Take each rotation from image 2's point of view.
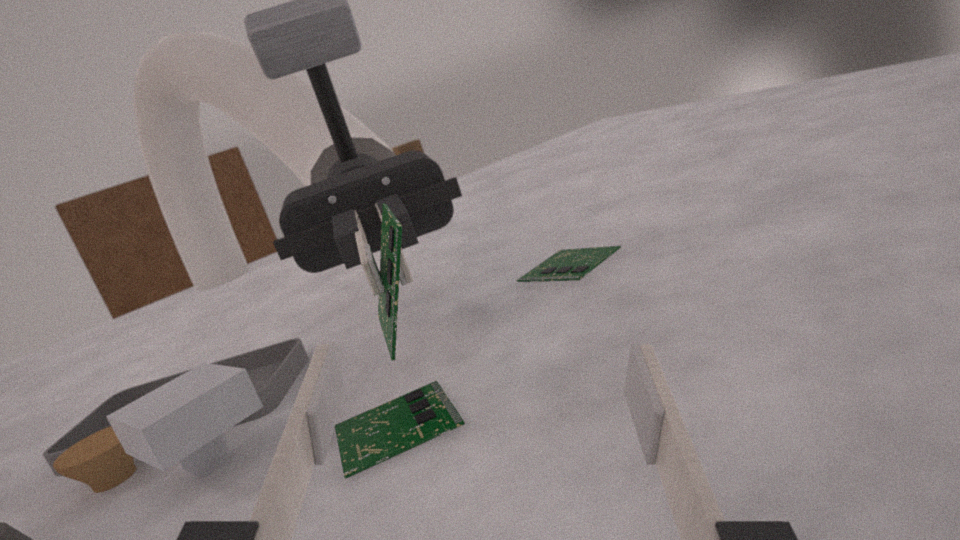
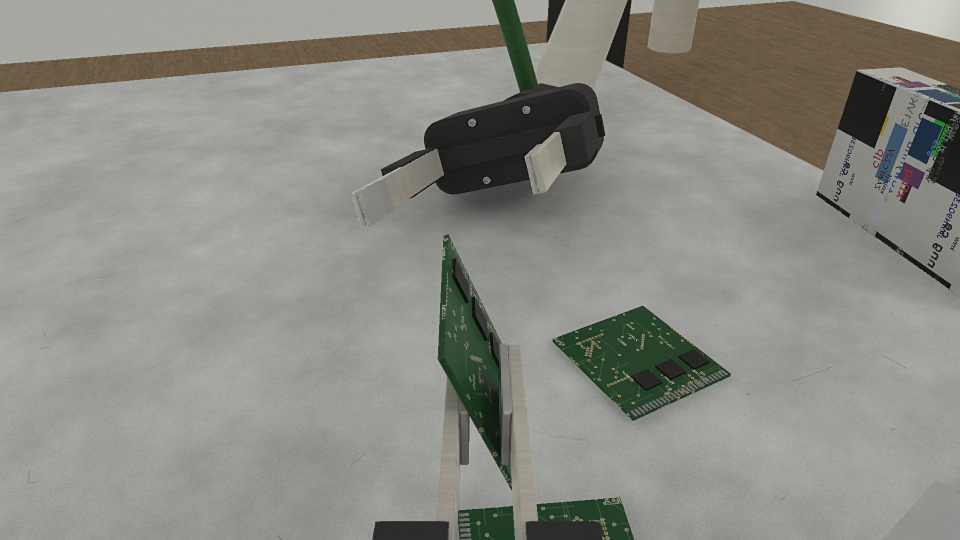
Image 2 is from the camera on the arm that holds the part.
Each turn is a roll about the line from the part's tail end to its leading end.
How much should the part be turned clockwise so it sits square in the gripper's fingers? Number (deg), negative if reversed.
+22

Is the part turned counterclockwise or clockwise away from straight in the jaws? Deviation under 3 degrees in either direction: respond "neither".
counterclockwise

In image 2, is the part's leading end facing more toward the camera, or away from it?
away
